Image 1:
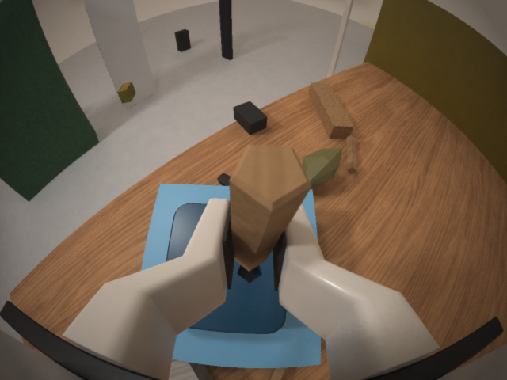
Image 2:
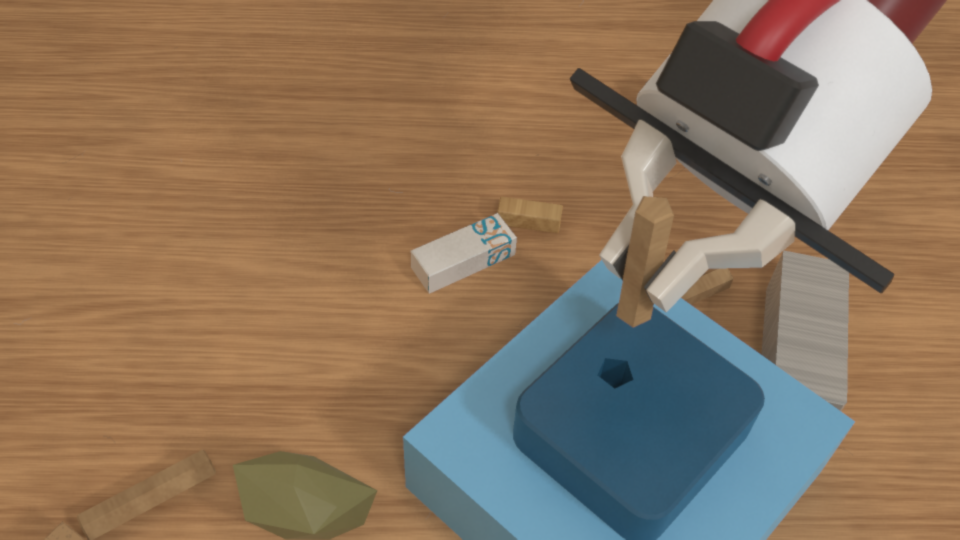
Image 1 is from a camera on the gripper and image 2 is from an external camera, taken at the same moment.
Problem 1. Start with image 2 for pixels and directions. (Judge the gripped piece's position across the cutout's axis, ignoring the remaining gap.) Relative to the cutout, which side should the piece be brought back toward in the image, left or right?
Left
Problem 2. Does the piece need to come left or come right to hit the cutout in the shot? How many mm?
Left, 1 mm
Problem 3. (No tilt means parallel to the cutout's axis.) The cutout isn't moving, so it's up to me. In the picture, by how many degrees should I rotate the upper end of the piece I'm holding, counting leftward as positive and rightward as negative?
-2.4°
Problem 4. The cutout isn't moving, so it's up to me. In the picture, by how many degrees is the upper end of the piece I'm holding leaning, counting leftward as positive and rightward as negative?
2.4°
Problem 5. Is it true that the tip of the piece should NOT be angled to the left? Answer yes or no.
no
